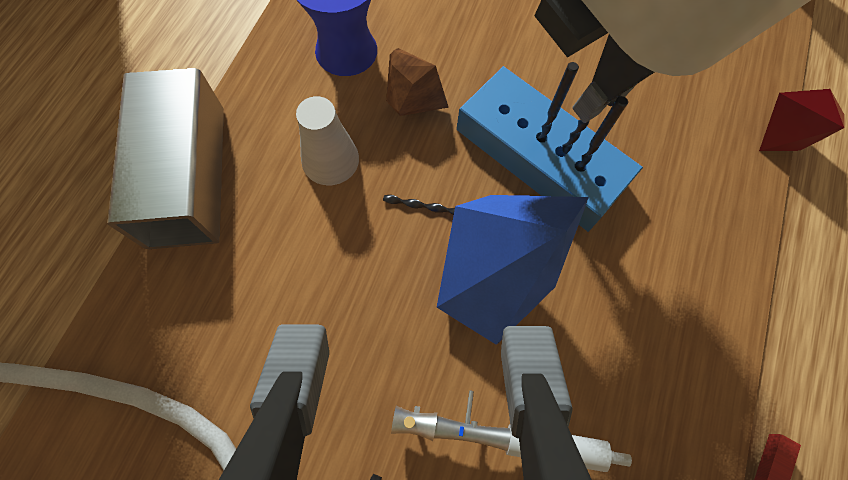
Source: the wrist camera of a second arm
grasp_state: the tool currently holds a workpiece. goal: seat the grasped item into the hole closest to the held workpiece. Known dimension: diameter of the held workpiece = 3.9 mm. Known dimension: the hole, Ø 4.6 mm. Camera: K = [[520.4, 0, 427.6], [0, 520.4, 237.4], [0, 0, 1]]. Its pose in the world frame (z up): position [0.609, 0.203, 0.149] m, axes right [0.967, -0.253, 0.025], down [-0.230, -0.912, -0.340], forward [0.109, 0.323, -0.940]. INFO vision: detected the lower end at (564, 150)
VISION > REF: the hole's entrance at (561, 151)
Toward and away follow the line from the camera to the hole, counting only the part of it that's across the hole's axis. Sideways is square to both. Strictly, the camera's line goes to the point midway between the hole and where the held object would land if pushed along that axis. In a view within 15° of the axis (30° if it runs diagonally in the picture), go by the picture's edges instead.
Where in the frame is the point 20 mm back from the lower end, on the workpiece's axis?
(581, 125)
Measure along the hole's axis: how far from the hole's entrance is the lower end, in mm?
0.8 mm
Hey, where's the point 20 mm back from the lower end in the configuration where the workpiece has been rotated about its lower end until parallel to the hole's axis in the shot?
(579, 123)
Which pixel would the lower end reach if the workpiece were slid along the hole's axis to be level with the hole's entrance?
(564, 151)
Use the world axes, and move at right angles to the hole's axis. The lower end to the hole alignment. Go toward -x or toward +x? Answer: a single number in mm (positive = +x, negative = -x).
-1.3
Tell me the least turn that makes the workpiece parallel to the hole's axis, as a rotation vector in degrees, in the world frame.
[-3, -1, 0]
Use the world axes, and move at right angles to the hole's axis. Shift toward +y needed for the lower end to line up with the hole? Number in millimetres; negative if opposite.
0.0
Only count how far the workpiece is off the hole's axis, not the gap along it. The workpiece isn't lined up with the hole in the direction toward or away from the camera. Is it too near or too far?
Too far
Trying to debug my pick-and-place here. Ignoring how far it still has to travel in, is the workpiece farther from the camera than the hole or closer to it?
Farther
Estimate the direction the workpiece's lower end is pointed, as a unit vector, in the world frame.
[-0.01, 0.06, -1.00]
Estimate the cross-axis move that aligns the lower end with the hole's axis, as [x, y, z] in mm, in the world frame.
[-1.3, 0.0, 0.0]
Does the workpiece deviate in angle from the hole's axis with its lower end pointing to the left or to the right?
left
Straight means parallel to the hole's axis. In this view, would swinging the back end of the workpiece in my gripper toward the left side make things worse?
No
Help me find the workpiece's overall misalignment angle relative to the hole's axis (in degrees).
3°
